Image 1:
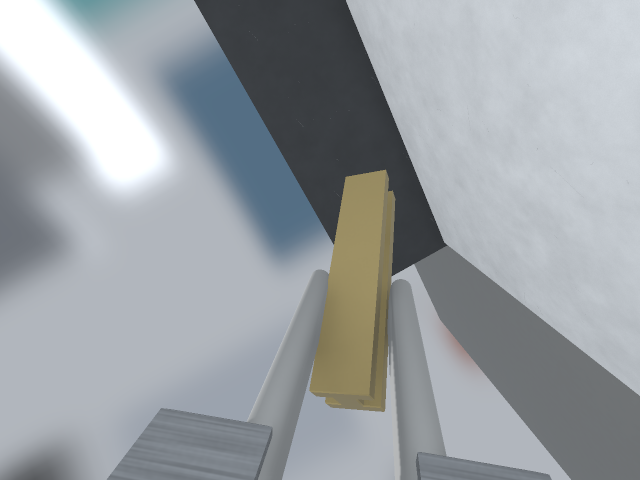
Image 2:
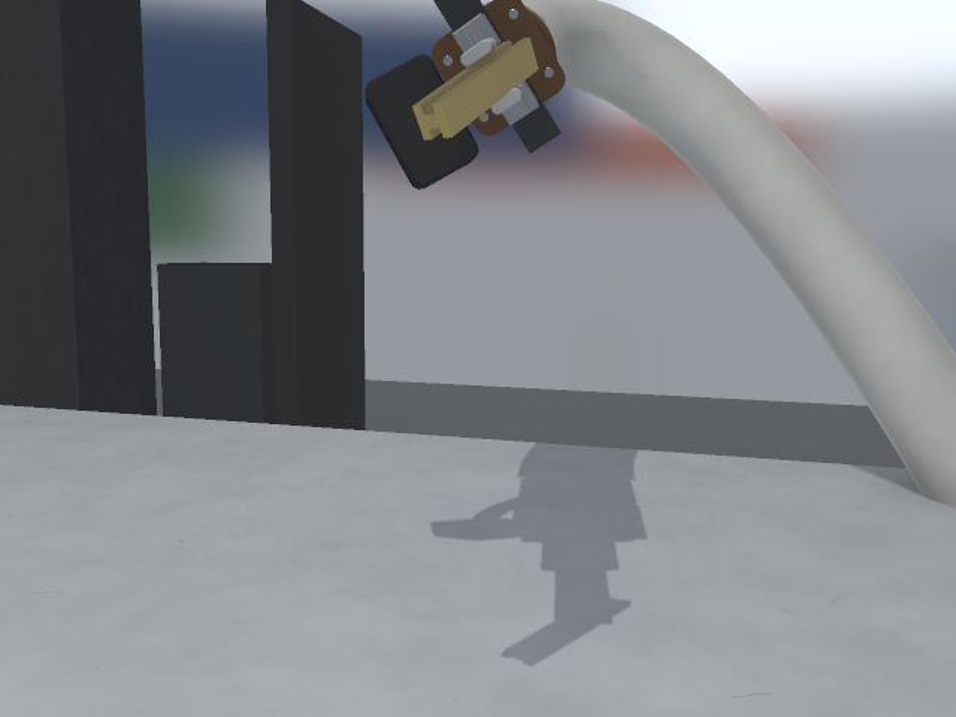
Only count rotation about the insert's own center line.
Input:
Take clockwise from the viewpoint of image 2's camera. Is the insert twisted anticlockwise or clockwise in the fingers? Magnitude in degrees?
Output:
20° clockwise

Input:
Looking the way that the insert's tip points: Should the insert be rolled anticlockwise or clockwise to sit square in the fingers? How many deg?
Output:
20° clockwise

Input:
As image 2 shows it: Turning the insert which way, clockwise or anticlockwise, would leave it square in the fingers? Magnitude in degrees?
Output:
20° anticlockwise

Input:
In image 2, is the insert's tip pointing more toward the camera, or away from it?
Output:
toward

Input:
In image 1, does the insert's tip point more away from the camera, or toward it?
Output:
away

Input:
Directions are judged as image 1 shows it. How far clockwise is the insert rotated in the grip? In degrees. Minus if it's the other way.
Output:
-20
